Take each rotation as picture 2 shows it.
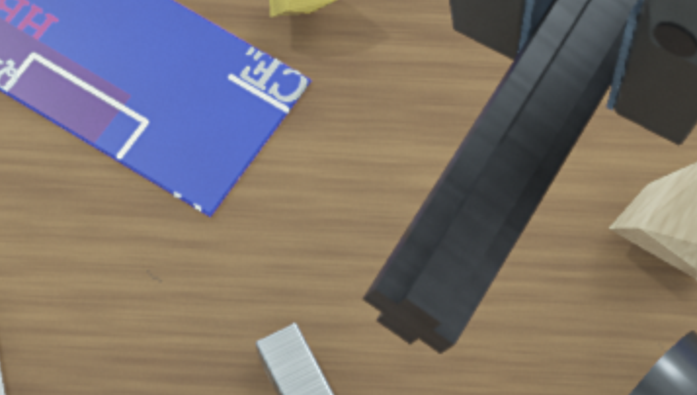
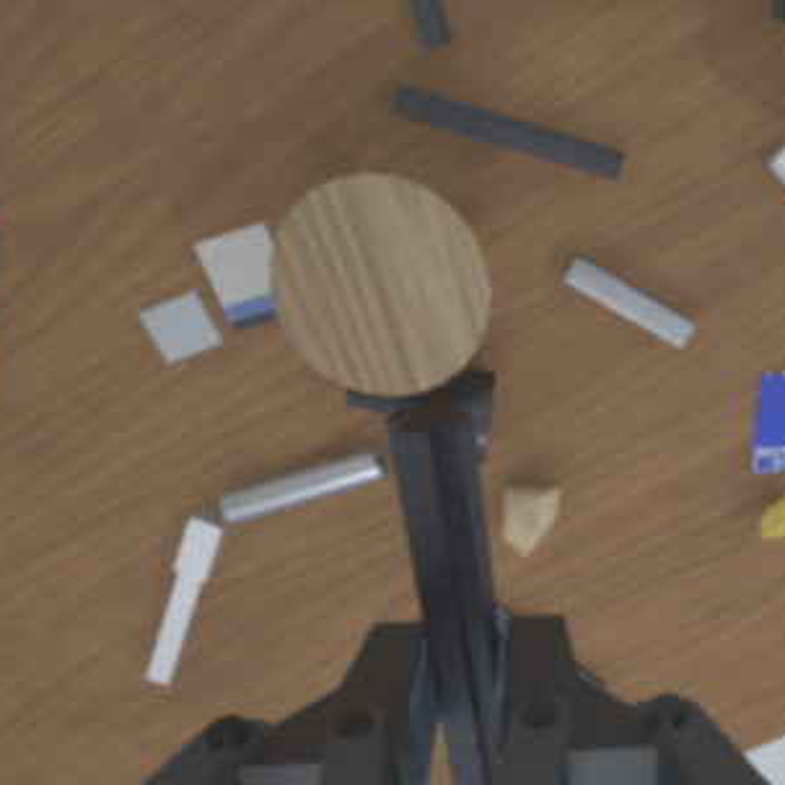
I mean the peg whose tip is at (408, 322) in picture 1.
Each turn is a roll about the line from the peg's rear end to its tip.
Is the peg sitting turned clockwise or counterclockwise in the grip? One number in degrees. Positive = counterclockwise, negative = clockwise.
-19

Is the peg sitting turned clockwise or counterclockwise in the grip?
Clockwise
